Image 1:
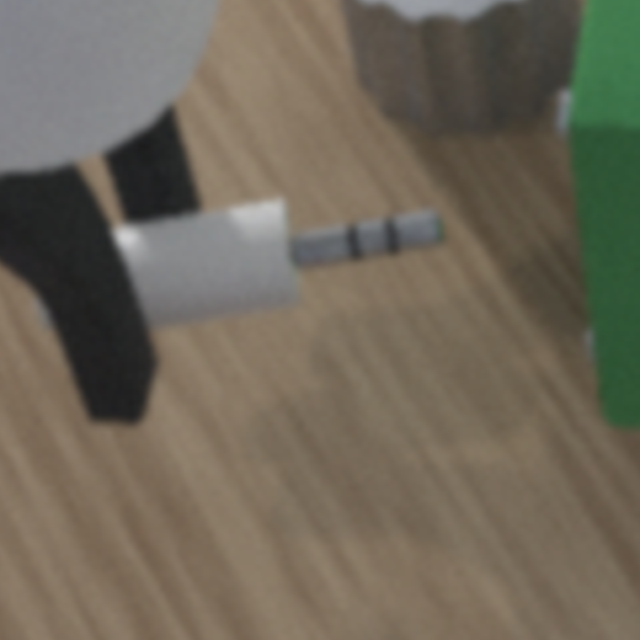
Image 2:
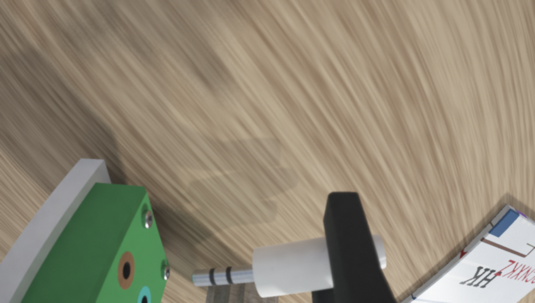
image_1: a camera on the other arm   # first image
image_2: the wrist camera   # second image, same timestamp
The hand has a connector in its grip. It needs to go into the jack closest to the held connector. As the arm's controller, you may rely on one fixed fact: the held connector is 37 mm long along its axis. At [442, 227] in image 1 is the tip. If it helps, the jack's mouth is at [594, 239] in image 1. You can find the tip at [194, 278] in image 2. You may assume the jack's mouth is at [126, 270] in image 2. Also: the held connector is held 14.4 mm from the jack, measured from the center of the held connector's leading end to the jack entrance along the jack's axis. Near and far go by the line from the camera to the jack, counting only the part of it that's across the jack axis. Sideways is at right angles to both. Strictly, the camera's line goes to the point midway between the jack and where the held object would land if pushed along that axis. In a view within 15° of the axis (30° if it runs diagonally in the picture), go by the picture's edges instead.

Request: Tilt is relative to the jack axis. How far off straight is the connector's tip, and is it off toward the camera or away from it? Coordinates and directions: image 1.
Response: 11°, away from the camera

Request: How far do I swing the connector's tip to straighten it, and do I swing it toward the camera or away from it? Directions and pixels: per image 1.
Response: 11°, toward the camera

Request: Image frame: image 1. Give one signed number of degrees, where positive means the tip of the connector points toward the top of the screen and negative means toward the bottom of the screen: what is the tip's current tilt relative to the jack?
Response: 13
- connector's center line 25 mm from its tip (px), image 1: [172, 273]
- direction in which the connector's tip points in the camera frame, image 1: [0.98, -0.17, 0.07]
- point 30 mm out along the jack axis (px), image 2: [271, 284]
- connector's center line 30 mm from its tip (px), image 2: [344, 258]
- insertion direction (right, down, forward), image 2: [-1.00, -0.03, 0.00]
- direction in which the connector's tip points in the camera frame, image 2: [-0.97, 0.21, 0.16]
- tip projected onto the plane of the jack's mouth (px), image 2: [130, 269]
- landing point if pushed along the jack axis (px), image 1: [597, 235]
